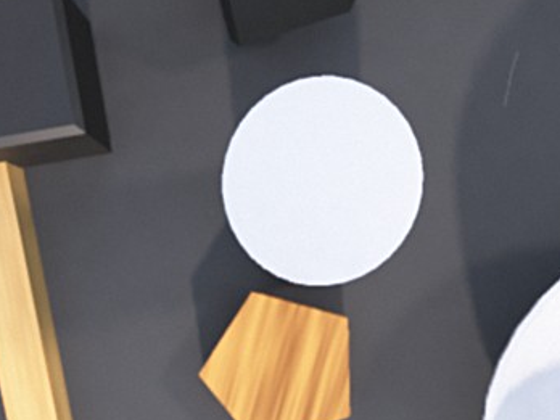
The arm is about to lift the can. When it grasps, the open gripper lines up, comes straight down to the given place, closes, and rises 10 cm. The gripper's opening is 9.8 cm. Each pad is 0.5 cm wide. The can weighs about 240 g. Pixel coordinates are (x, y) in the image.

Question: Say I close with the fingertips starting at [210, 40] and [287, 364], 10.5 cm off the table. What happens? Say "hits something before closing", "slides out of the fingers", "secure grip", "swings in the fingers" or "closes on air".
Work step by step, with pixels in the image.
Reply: Way in: clear.
The fingers overlap it by 2.9 cm from their tips.
They meet a corner or a slope.
That's too steep for friction to hold.
Answer: slides out of the fingers
